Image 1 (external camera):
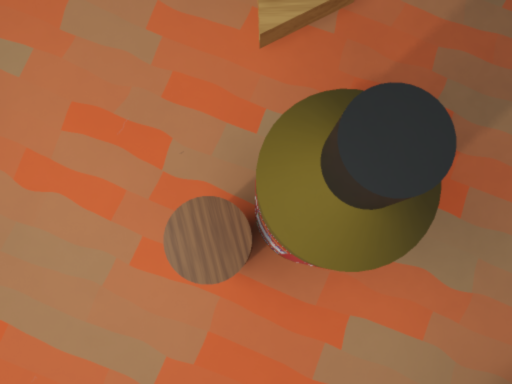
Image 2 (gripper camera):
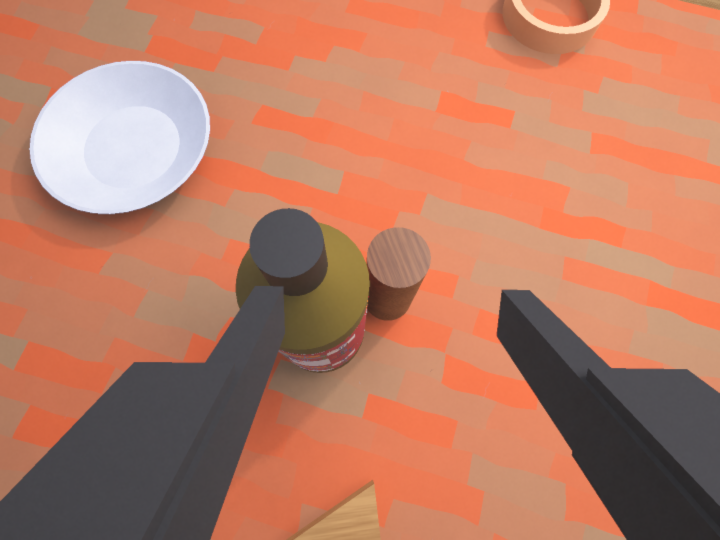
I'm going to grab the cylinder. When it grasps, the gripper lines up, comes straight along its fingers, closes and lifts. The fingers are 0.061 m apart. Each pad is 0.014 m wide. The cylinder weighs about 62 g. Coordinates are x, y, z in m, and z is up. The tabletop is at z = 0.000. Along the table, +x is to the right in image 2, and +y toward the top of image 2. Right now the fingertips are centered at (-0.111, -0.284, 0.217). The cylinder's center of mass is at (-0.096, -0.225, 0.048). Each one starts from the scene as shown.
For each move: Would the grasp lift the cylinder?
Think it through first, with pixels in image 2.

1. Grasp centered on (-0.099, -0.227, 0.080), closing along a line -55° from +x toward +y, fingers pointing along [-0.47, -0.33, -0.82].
Open fingertips: (363, 230) and (422, 308)
Their height above the table: 0.080 m
Way in: clear.
The fingers overlap it by 0.024 m from their tips.
Width at the pads: 0.036 m
Once gripped, the pads press on it head-on.
Weight: about 62 g
Center of mass: (392, 280)
The pads can hold that.
Answer: Yes

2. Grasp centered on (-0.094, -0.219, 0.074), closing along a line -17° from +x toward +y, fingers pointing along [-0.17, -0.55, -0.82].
Open fingertips: (352, 245) and (445, 273)
Their height above the table: 0.074 m
Way in: clear.
The fingers overlap it by 0.025 m from their tips.
Width at the pads: 0.036 m
Once gripped, the pads press on it head-on.
Weight: about 62 g
Center of mass: (392, 280)
The pads can hold that.
Answer: Yes

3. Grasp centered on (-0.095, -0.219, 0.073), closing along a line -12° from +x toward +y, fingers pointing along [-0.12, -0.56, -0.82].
Open fingertips: (349, 249) and (444, 269)
Their height above the table: 0.073 m
Way in: clear.
The fingers overlap it by 0.025 m from their tips.
Width at the pads: 0.036 m
Once gripped, the pads press on it about 5° from head-on.
Weight: about 62 g
Center of mass: (392, 280)
The pads can hold that.
Answer: Yes
